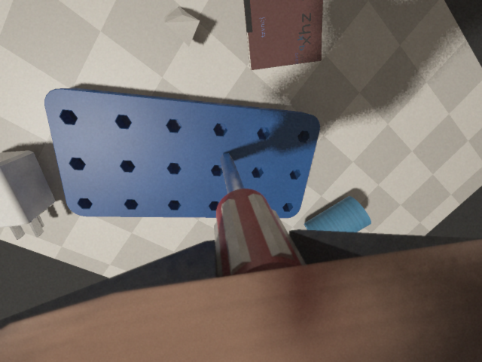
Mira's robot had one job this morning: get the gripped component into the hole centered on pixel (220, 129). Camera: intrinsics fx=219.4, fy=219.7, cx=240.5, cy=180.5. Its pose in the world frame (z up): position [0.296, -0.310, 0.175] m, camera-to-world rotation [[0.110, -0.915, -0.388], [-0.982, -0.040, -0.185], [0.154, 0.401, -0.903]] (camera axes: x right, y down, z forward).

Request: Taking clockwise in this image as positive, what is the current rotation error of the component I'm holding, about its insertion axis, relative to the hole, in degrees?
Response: -8.2°
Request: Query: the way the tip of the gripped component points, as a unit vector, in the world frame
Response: [0.00, 0.00, -1.00]
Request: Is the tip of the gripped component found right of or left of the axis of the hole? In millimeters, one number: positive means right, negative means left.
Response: +3
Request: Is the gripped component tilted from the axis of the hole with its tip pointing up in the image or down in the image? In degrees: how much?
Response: 0.0°
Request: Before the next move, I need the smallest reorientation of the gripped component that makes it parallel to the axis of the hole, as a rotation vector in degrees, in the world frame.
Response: [0, 0, 0]
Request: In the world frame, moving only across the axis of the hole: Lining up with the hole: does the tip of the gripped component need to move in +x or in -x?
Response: +x
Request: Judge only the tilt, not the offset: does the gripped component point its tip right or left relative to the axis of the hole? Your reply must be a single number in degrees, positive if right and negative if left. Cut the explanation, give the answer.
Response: -0.2
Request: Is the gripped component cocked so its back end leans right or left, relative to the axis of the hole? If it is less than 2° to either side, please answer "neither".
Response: neither
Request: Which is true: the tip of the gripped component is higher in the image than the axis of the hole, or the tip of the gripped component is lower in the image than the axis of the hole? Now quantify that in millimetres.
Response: Lower, 21 mm
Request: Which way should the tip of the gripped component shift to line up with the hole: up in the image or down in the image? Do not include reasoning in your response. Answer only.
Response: Up
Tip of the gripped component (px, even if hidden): [226, 158]
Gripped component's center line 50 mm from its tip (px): [234, 186]
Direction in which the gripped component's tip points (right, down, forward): [-0.16, -0.40, 0.90]
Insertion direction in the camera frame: [-0.15, -0.40, 0.90]
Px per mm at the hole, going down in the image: 1.4
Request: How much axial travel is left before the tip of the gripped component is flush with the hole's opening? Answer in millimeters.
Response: Unclear when looking along the axis: about 0 to 10 mm. A side view would help.
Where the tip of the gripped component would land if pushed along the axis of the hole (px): [225, 157]
